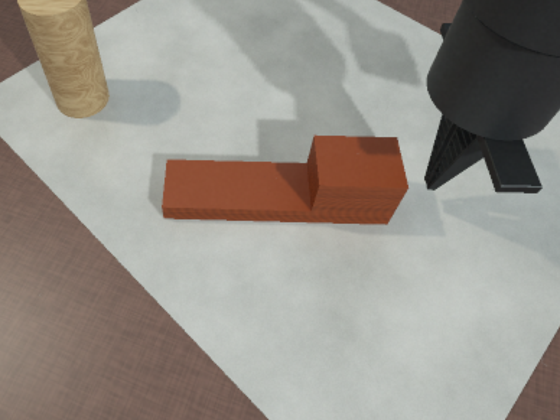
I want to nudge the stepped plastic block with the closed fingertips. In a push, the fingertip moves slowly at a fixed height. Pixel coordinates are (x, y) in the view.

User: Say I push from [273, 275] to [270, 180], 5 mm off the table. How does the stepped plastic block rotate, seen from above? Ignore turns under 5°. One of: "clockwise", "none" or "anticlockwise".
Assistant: clockwise
